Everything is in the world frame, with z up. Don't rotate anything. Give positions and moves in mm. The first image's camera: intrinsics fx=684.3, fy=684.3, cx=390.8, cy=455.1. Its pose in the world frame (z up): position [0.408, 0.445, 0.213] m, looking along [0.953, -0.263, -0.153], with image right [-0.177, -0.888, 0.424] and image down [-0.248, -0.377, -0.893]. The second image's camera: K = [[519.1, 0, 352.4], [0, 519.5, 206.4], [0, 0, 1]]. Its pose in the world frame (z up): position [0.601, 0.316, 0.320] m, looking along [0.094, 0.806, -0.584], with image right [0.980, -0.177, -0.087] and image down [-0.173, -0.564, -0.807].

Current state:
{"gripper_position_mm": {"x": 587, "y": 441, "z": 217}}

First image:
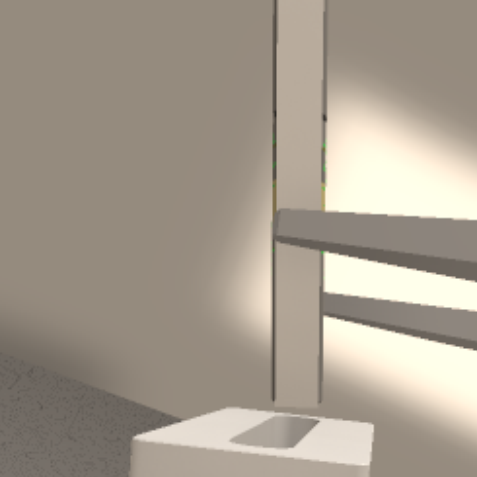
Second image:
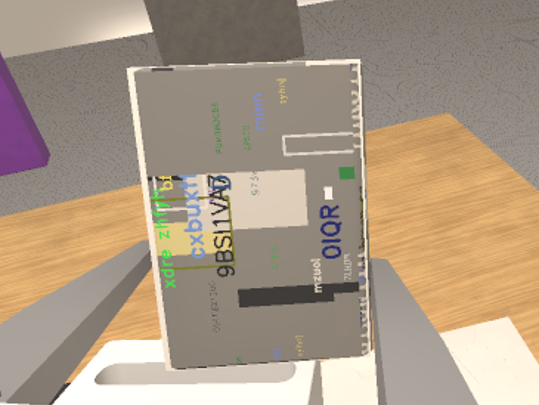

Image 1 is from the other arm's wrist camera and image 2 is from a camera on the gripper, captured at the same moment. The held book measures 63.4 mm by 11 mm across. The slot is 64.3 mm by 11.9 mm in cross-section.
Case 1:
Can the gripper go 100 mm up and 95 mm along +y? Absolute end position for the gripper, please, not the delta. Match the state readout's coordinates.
{"x": 587, "y": 536, "z": 317}
